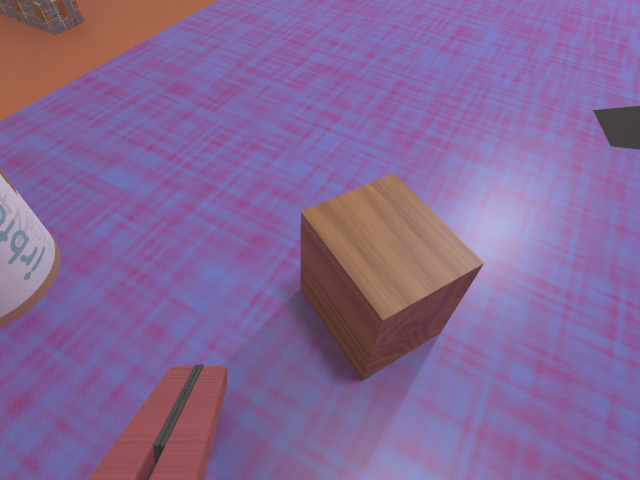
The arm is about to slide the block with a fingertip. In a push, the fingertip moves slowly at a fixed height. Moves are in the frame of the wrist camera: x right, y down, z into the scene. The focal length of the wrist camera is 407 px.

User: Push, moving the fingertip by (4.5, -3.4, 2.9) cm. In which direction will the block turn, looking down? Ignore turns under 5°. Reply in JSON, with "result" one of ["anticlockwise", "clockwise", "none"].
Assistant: {"result": "clockwise"}

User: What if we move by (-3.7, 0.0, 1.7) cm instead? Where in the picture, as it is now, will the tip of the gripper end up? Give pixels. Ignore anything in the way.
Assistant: (108, 357)
